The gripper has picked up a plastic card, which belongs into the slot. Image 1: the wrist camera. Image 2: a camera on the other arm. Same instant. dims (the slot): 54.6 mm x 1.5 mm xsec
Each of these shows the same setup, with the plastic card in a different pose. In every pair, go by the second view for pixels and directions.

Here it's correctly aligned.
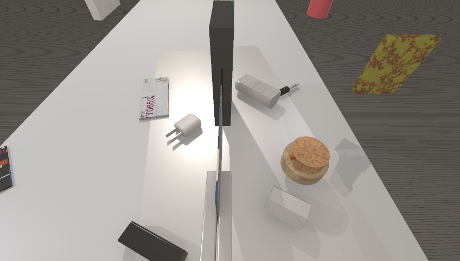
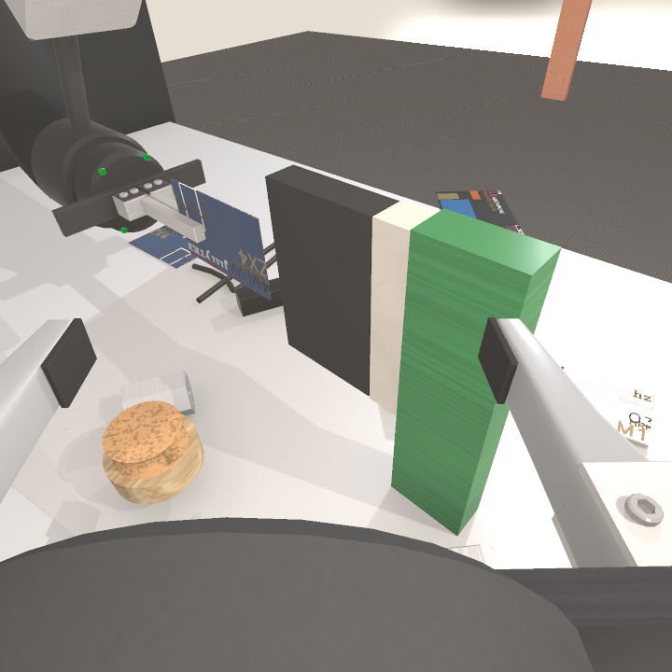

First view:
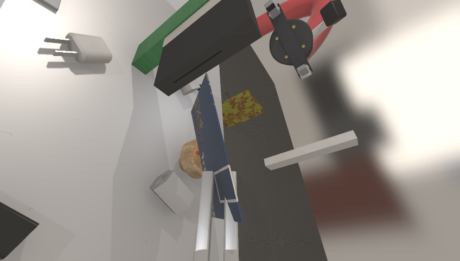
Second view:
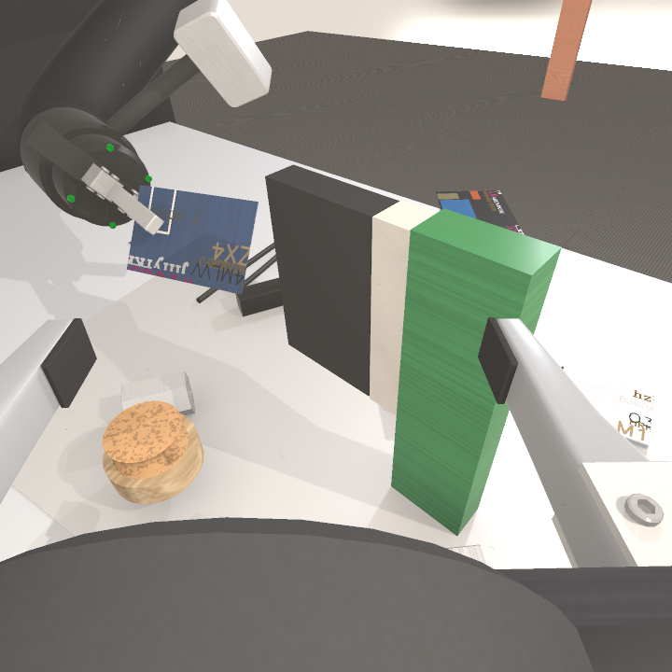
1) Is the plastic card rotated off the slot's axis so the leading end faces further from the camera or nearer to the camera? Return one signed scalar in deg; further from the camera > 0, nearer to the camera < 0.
+14
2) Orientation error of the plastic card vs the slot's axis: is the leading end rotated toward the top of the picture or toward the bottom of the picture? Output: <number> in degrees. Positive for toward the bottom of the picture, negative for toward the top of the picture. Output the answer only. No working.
-15
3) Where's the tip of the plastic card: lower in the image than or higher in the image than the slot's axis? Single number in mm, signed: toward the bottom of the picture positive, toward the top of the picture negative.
-2.9
